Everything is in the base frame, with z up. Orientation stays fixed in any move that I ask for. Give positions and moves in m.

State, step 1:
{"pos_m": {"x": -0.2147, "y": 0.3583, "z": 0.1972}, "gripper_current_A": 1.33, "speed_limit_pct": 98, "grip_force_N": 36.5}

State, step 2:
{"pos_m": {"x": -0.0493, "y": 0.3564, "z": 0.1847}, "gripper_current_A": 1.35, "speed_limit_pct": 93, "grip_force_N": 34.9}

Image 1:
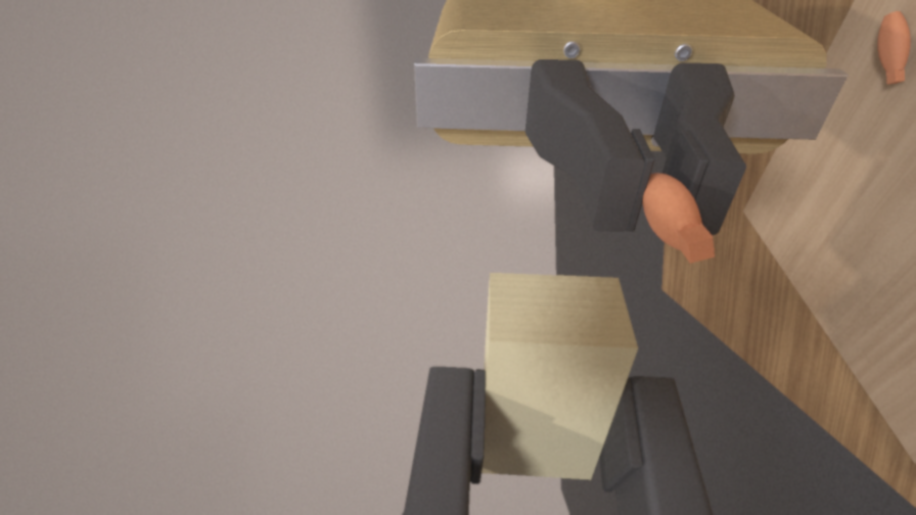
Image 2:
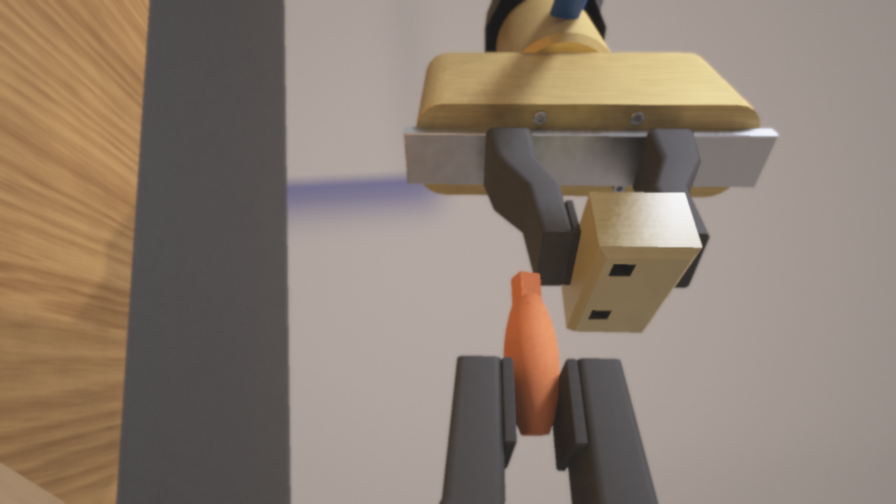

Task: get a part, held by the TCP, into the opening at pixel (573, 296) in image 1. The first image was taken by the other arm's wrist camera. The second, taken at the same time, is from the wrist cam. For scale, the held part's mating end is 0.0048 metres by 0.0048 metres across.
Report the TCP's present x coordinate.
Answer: -0.0493 m
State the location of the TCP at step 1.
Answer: {"x": -0.2147, "y": 0.3583, "z": 0.1972}
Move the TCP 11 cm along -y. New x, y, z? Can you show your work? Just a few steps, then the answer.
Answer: Now at {"x": -0.0493, "y": 0.3564, "z": 0.1847}
Move by {"x": 0.0000, "y": -0.1100, "z": 0.0000}
x: -0.0493 + 0.0000 = -0.0493
y: 0.3564 - 0.1100 = 0.2464
z: 0.1847 + 0.0000 = 0.1847
Final answer: {"x": -0.0493, "y": 0.2464, "z": 0.1847}
